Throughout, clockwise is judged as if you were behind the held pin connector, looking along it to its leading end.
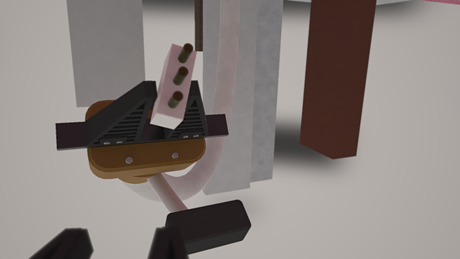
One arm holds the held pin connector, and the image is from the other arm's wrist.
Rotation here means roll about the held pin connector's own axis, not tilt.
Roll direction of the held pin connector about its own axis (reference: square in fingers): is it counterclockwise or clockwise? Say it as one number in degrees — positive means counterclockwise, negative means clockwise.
+18.5
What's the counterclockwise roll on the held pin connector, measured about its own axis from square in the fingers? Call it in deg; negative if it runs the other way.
+18.5
